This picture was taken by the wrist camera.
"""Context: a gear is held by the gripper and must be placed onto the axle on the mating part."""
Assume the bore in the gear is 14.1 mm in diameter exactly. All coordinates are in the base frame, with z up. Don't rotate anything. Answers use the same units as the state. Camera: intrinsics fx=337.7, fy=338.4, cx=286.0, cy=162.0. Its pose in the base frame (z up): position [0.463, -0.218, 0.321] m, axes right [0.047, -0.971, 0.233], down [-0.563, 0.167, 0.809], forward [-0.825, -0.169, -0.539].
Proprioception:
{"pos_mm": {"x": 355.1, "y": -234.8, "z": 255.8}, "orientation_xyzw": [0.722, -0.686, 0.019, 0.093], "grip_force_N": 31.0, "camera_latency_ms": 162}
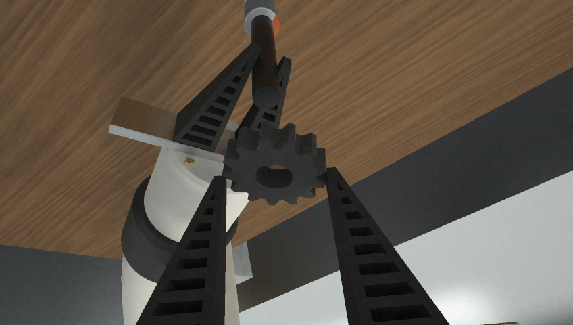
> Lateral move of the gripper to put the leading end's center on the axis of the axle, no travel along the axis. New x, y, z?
{"x": 360.2, "y": -232.4, "z": 254.9}
